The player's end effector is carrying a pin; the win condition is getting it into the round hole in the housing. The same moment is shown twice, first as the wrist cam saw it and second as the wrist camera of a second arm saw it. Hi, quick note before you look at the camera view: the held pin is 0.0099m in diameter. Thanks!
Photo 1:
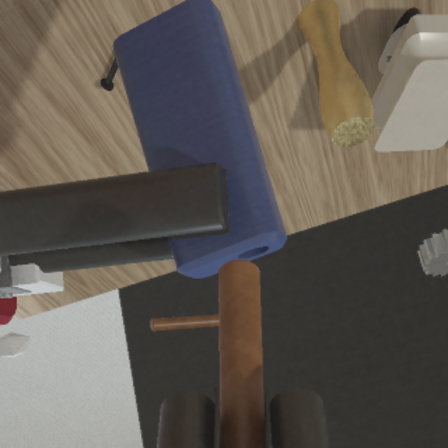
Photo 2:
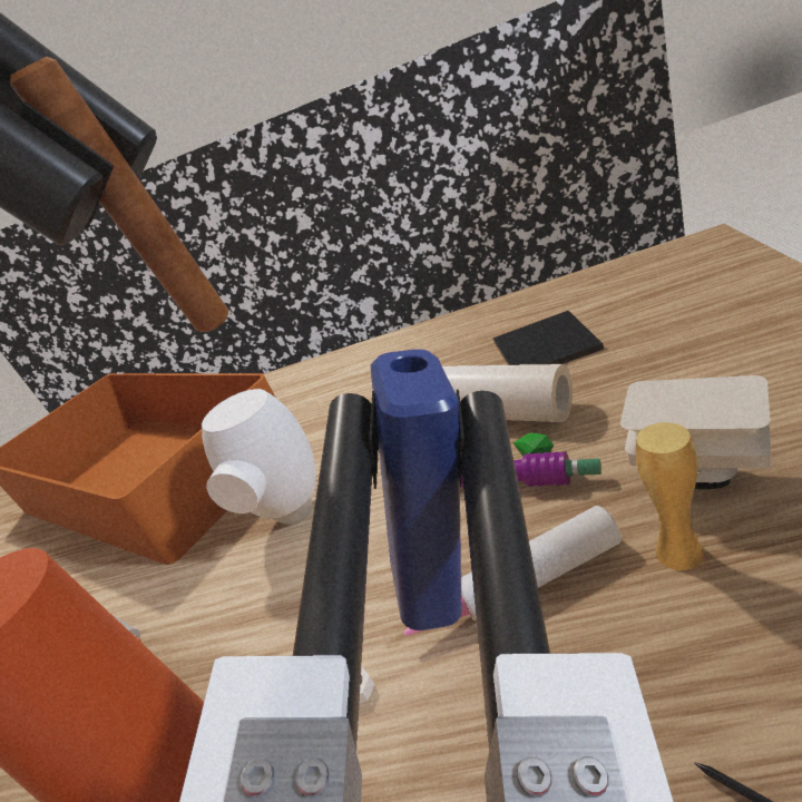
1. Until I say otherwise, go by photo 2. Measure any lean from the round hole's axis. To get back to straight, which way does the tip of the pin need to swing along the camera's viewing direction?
Toward the camera
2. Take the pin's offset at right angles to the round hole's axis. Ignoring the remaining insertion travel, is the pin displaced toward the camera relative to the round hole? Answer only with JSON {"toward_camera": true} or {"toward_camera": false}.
{"toward_camera": false}
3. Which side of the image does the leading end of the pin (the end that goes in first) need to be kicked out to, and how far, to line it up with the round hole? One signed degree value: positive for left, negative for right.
19.7°
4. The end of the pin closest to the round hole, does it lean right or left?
It leans right.
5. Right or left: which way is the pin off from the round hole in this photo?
It's off to the left.
